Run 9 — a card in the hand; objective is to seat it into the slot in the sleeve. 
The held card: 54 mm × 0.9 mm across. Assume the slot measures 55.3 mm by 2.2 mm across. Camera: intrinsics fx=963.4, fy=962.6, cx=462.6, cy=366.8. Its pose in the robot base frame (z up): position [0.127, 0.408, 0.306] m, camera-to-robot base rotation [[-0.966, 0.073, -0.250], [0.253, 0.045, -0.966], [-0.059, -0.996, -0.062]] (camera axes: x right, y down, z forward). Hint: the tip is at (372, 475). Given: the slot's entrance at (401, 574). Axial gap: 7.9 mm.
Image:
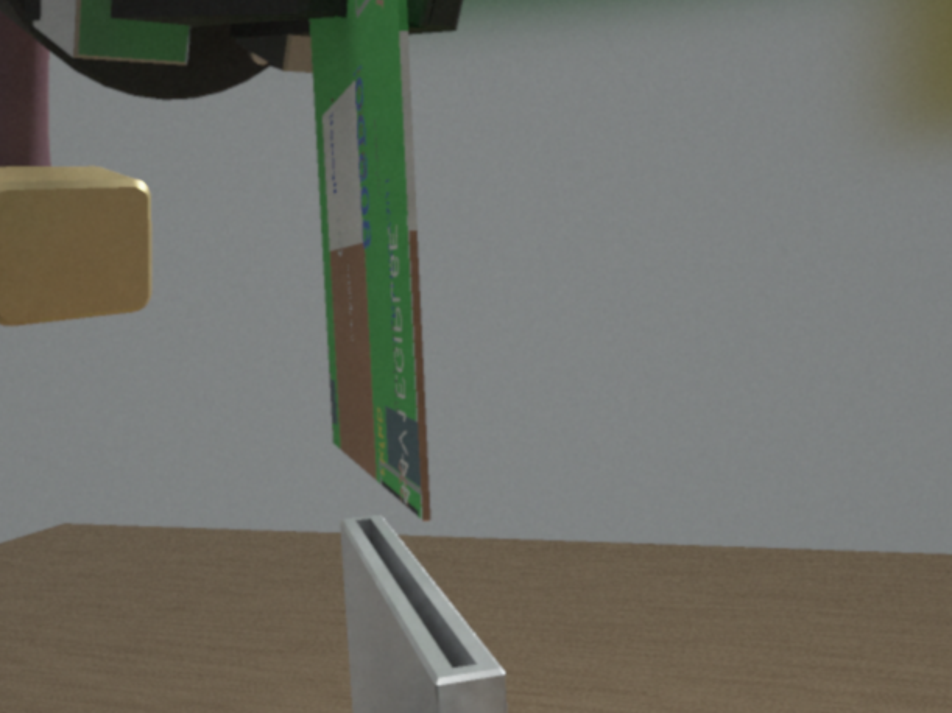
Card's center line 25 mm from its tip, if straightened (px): (359, 281)
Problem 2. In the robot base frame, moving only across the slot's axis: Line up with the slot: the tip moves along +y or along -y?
+y
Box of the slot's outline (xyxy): [355, 518, 476, 667]
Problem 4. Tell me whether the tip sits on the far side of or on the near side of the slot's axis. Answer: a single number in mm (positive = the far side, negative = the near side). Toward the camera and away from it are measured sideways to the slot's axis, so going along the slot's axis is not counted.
18
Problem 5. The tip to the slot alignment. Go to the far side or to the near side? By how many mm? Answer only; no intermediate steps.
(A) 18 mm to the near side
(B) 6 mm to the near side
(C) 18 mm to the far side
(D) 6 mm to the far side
A
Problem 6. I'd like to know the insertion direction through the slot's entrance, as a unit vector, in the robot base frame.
[0.00, -0.03, -1.00]
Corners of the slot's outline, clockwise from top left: (355, 520), (371, 518), (476, 663), (451, 667)
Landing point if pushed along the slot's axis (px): (375, 534)
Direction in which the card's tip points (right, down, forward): [0.04, 1.00, 0.09]
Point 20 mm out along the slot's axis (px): (390, 397)
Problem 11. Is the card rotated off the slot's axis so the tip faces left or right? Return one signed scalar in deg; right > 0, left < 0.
-1
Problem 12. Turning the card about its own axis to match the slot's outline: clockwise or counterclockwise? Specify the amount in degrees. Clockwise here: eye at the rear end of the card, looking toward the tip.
3 degrees clockwise
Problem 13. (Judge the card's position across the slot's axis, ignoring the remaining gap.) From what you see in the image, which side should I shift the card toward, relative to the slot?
The right
